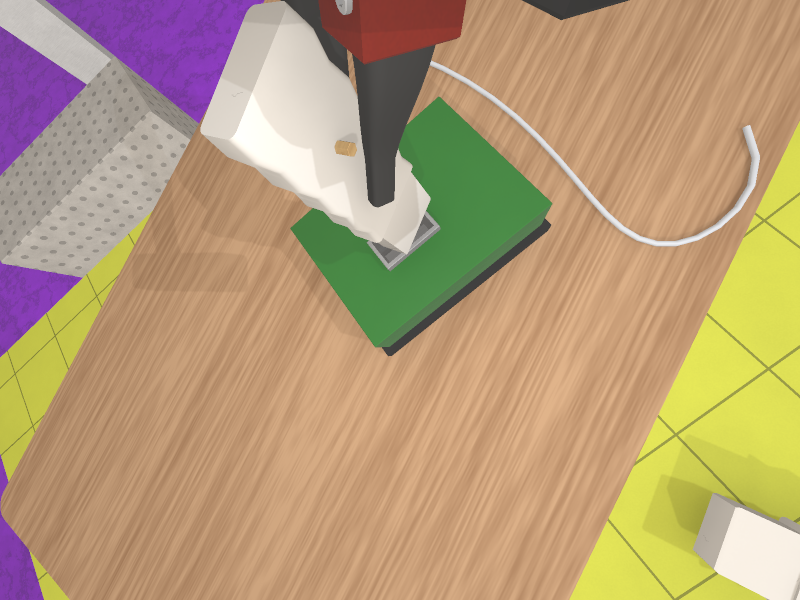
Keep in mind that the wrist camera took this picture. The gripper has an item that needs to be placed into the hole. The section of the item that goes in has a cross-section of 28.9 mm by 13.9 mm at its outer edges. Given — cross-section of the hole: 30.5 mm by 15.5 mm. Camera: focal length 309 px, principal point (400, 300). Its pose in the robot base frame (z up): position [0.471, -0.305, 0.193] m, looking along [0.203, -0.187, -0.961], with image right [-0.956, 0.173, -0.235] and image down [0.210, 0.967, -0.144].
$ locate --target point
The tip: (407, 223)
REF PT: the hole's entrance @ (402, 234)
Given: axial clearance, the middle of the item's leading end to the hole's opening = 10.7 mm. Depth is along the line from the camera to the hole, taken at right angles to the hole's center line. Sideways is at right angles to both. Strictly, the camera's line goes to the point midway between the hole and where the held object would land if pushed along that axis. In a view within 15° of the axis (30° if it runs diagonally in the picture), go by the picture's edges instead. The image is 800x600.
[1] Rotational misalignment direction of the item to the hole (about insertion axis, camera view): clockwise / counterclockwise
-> counterclockwise

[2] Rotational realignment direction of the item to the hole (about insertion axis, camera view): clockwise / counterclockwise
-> clockwise

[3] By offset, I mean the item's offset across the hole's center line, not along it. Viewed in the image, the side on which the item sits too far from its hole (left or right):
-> Right

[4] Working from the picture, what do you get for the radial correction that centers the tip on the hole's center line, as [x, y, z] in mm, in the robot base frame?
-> [5.3, 0.0, 0.0]

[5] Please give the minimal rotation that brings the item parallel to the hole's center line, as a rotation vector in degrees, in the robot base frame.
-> [-4, -11, 0]

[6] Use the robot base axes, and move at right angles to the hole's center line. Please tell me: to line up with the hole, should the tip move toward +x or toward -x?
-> +x

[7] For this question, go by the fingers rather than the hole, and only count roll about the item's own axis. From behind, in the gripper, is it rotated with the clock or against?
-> against

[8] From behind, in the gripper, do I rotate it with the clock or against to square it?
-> with

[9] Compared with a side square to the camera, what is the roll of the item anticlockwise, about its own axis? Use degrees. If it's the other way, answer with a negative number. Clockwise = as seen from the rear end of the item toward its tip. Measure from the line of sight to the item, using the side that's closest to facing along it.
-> +21.9

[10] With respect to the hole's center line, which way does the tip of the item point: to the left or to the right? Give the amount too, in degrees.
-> 9.7 degrees right

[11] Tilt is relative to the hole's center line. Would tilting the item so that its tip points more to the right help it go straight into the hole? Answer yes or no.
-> no

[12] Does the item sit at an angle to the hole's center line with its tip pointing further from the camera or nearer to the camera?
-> nearer

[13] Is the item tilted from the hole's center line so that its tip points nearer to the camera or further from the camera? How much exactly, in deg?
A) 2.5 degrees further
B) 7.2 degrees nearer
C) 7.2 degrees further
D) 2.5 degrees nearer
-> B

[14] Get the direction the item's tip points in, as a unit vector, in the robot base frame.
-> [-0.20, 0.06, -0.98]
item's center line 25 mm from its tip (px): (382, 200)
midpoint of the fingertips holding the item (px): (361, 179)
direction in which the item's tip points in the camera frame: [0.43, 0.16, 0.89]
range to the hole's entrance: 16.5 cm
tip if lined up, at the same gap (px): (397, 226)
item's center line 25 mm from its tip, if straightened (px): (394, 200)
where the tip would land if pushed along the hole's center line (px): (411, 231)
